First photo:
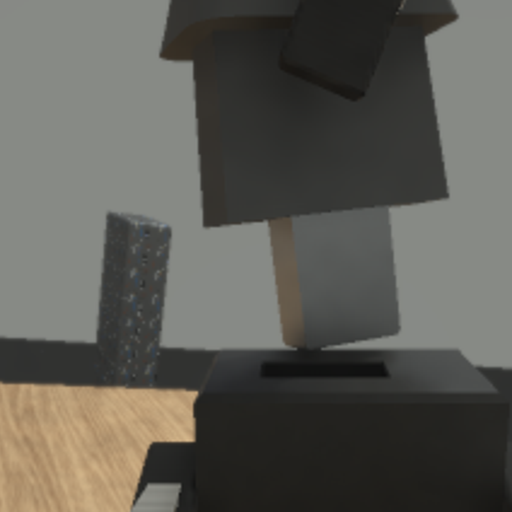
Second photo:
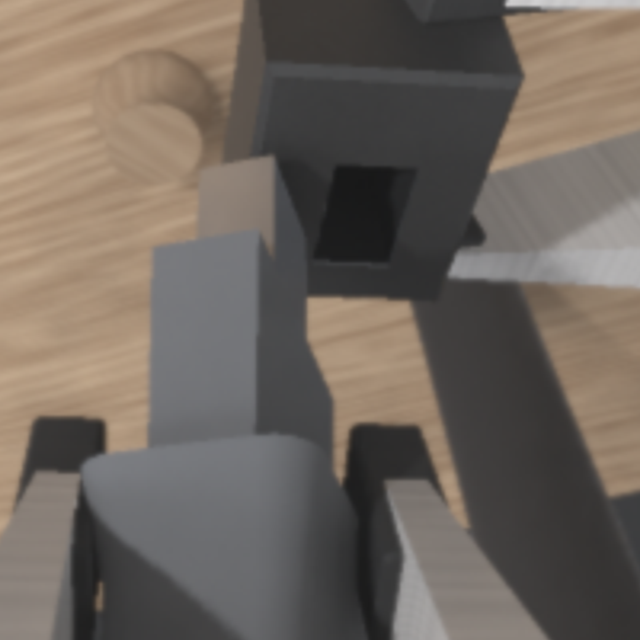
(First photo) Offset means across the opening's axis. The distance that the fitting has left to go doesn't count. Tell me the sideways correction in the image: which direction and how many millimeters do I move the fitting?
Left, 2.6 mm

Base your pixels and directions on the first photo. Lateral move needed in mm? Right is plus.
-2.6 mm

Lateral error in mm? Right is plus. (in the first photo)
2.6 mm

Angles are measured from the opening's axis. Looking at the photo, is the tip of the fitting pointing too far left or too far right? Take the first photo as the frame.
It's pointing too far right.

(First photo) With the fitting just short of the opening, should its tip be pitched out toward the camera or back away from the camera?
Back away from the camera

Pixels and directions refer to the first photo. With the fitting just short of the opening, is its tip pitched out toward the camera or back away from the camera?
Out toward the camera

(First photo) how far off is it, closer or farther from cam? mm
farther, 14.9 mm
